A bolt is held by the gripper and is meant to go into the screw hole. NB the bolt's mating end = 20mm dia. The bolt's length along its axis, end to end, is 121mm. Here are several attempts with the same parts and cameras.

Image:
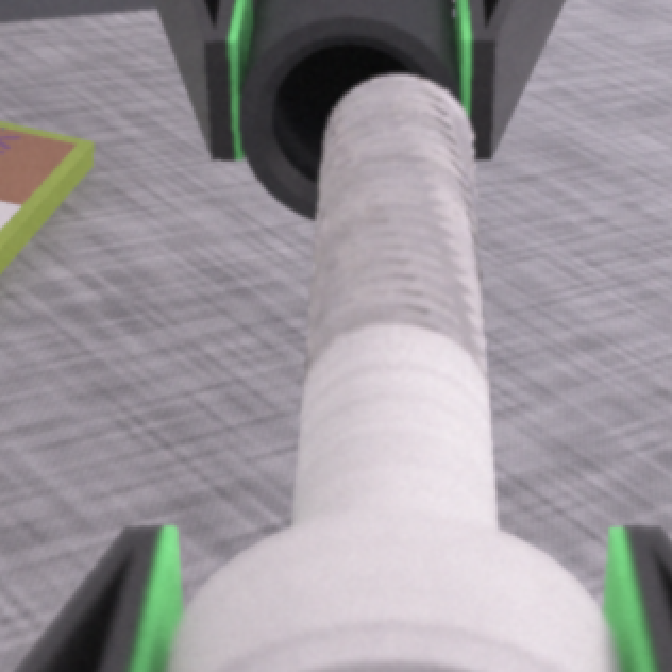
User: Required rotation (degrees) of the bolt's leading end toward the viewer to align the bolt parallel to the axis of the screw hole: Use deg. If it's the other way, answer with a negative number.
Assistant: 0
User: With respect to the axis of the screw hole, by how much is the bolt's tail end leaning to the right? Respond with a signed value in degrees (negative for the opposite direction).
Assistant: 0
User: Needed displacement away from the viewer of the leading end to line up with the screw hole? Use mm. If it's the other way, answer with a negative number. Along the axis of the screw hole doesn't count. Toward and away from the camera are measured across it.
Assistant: +0.6
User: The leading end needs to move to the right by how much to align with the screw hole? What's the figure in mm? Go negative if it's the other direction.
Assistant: -6.5
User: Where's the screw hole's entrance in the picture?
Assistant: x=350, y=125
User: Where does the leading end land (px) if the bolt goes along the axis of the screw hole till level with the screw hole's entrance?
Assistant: x=398, y=122

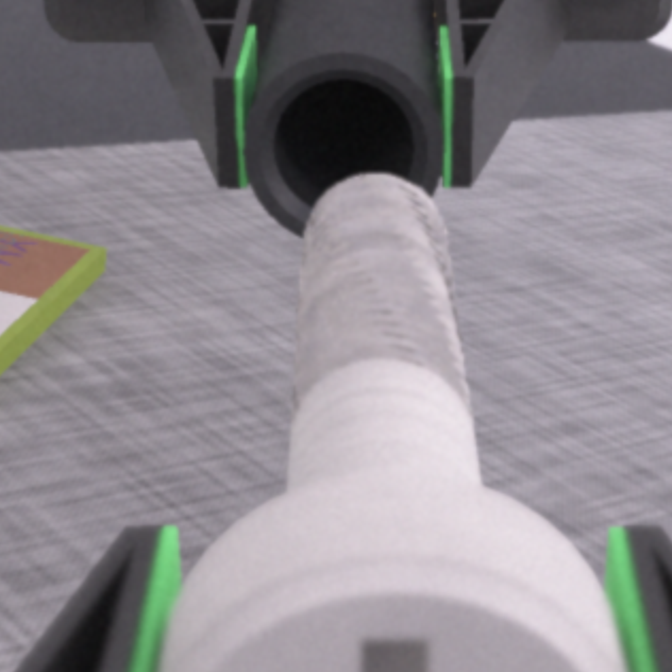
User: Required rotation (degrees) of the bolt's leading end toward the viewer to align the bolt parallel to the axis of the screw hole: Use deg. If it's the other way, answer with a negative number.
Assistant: +2
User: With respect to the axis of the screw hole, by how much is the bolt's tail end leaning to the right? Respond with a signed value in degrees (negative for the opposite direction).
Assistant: +1
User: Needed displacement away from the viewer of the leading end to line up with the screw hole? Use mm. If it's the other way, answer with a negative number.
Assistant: -1.9
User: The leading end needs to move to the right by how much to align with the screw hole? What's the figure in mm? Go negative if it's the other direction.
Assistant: -5.1
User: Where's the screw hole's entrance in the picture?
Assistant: x=343, y=153
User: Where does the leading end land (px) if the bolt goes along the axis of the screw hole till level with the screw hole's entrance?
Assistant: x=376, y=166

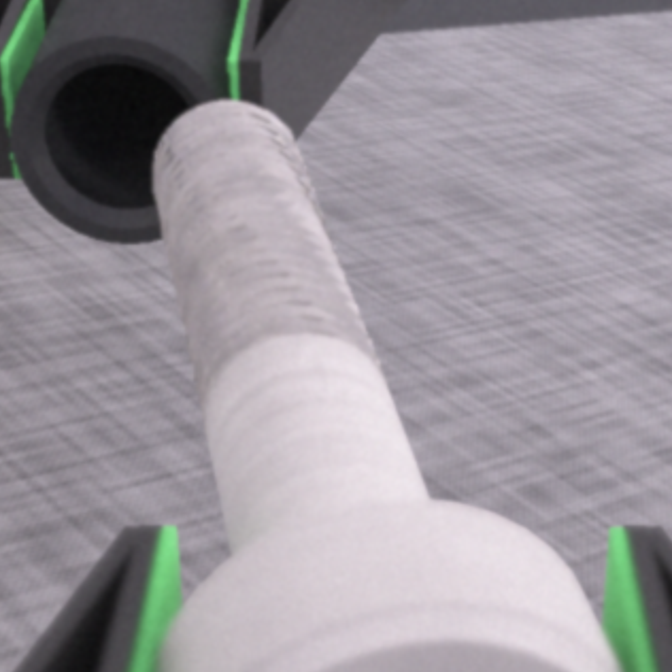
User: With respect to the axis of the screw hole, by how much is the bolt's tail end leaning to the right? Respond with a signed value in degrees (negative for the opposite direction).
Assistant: +11
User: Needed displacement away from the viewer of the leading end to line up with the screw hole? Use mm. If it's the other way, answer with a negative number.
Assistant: +5.5
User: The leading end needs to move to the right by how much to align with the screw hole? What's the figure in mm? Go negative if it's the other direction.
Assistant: -14.5
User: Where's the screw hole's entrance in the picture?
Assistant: x=120, y=144
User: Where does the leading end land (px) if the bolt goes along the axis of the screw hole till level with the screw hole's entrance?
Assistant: x=232, y=137

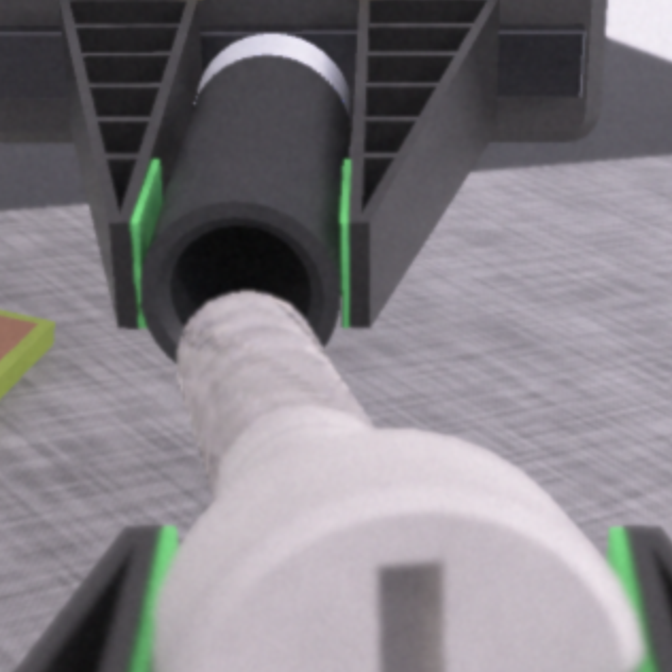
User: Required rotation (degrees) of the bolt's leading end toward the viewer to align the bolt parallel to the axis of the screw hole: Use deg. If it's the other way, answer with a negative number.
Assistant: +14
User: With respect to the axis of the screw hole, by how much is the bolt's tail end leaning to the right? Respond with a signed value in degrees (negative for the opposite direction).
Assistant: +8
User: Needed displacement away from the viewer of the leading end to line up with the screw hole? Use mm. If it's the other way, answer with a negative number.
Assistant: +0.5
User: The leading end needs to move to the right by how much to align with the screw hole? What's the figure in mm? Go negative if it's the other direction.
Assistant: -2.4
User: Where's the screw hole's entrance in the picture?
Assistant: x=239, y=297
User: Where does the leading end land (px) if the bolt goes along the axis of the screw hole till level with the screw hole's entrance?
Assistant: x=256, y=297

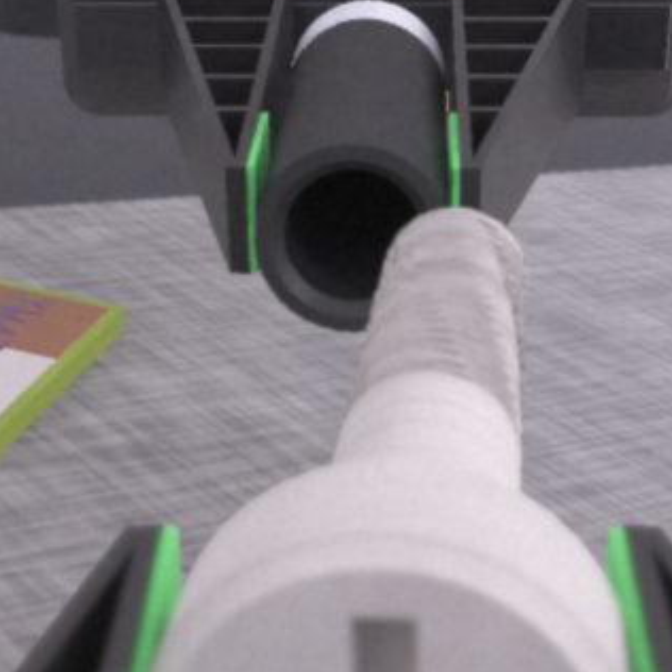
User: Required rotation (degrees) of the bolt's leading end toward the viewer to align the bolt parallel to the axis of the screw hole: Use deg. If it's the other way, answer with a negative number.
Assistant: +4
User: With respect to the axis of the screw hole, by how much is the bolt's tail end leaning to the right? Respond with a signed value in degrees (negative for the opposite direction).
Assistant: -4
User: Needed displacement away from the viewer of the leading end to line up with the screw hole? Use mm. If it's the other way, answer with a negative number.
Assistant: +6.0
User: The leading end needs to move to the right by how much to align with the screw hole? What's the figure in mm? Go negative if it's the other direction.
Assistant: -15.0
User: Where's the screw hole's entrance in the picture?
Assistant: x=352, y=241
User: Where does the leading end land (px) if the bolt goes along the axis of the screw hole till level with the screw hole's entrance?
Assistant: x=452, y=206

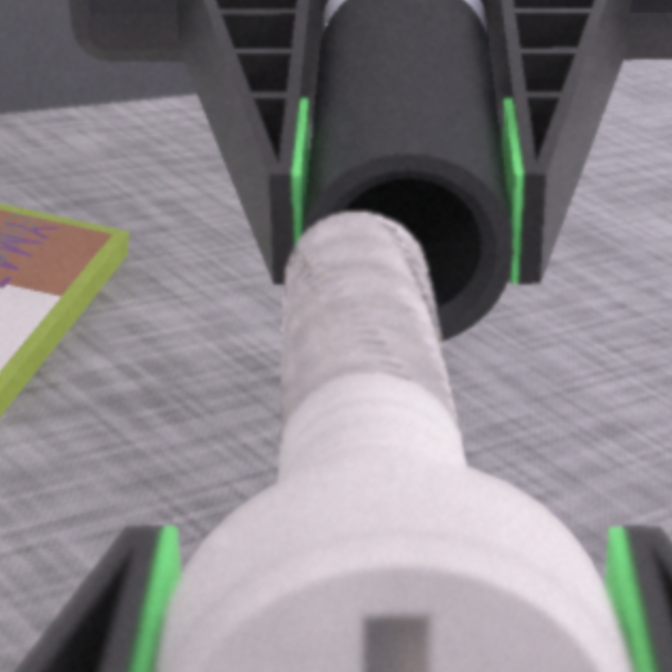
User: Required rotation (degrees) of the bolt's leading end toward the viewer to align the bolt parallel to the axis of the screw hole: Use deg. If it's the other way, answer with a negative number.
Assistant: +10
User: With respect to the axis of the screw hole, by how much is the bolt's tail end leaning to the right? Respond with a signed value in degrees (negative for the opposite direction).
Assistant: +2
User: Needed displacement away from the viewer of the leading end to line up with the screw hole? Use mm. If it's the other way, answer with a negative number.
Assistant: +0.3
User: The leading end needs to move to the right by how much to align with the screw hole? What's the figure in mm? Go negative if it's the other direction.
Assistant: +7.2
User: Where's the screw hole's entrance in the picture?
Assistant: x=407, y=254
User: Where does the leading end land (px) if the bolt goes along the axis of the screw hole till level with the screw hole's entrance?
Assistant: x=356, y=251

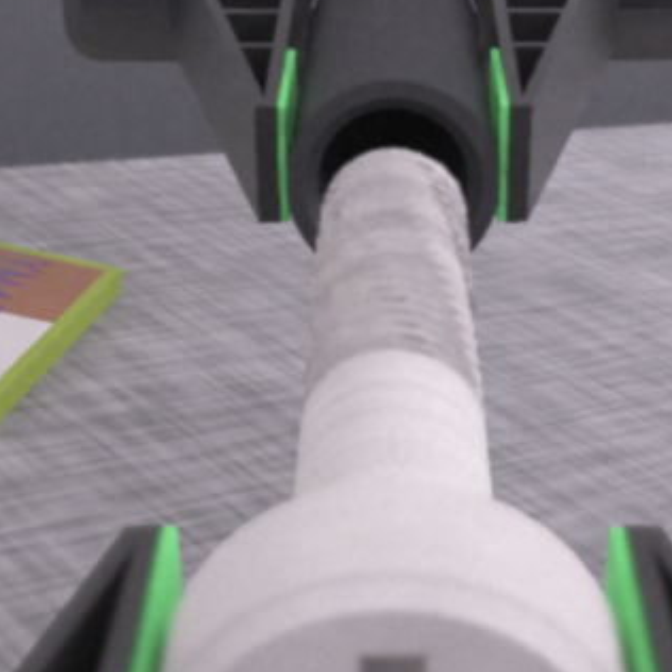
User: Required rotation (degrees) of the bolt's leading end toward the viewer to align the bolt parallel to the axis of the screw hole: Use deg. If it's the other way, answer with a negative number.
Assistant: 0
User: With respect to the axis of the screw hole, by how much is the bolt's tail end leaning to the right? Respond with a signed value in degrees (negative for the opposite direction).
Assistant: 0
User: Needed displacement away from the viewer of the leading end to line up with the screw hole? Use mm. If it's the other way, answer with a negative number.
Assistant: 0.0
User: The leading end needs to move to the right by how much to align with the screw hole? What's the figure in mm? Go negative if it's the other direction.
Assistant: 0.0
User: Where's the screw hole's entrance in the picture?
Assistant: x=392, y=186
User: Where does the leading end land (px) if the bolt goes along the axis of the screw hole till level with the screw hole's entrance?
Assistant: x=392, y=186
